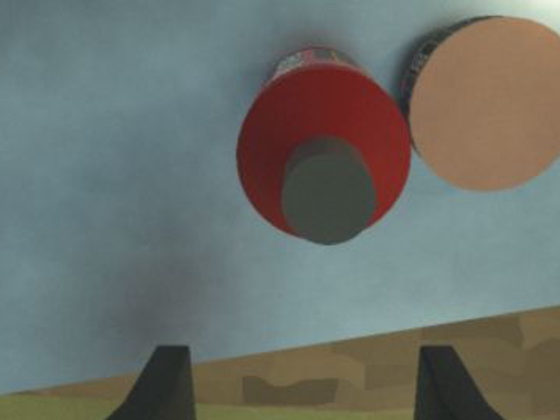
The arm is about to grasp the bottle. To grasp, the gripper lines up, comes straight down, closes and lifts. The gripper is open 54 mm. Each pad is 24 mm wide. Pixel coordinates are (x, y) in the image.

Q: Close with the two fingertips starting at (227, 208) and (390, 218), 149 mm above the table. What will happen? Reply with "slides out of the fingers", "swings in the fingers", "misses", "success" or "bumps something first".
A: success
